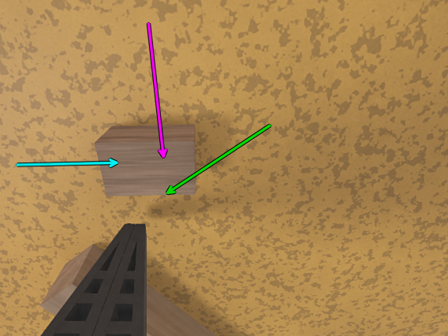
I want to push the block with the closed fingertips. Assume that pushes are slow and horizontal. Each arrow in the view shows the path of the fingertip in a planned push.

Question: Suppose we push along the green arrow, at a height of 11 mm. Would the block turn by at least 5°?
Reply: Yes.

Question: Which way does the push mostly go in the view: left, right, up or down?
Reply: left

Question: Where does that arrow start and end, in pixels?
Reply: From (269, 125) to (167, 192)
